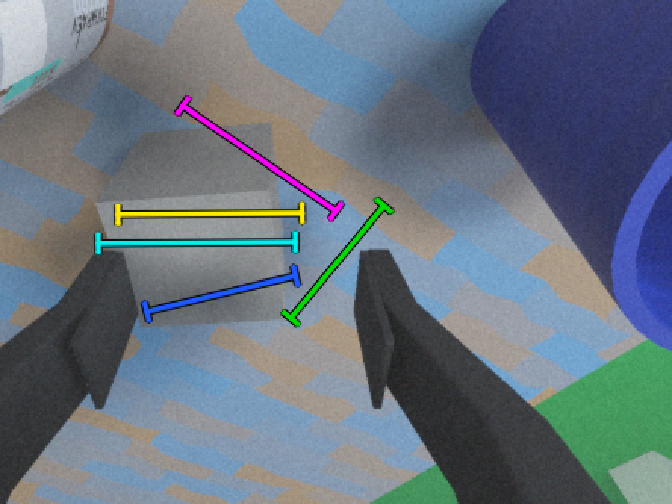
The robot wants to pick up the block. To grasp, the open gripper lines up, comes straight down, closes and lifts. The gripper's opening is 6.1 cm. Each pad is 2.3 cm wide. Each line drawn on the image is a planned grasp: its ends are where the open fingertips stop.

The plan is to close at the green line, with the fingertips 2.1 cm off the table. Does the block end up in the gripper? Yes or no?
No
